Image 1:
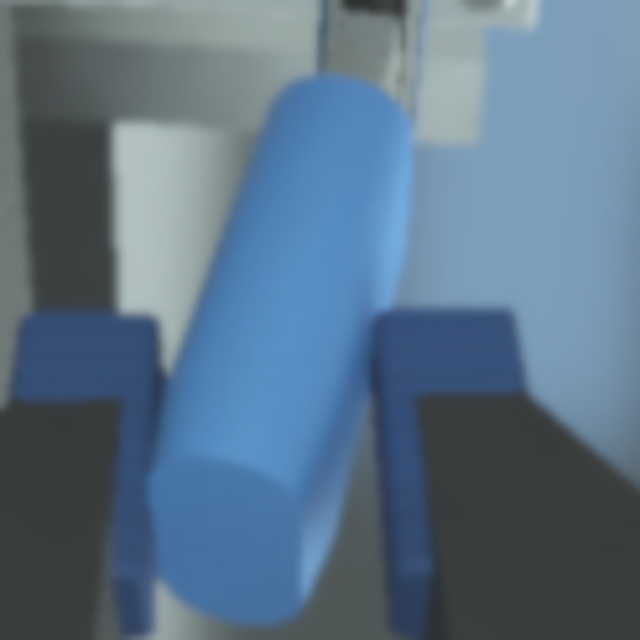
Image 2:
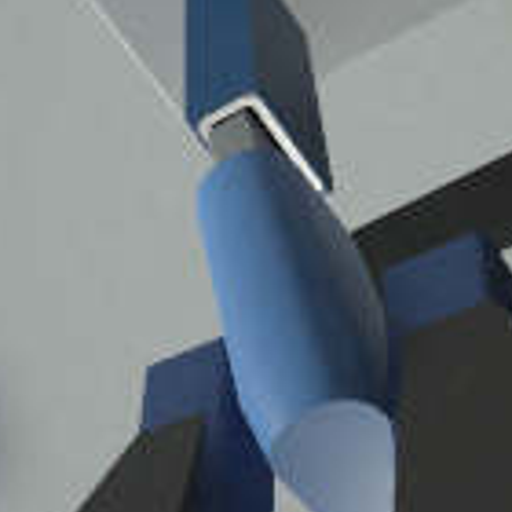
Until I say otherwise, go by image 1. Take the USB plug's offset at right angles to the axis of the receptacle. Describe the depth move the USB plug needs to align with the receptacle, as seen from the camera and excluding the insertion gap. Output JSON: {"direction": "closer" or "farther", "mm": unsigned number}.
{"direction": "closer", "mm": 1}
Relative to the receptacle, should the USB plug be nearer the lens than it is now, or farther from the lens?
Nearer
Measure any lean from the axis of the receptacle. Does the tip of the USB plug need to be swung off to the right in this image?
No.
